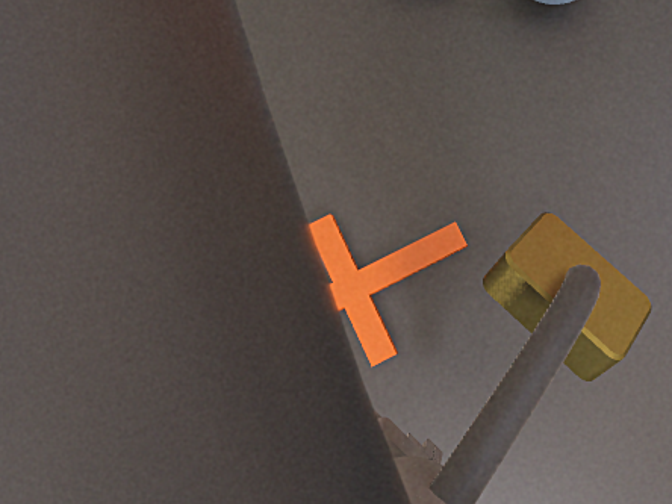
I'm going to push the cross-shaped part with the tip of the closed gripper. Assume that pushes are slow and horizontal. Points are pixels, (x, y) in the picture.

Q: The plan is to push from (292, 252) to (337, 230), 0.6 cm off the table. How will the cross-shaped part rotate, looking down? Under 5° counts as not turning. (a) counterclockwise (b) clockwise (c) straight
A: b
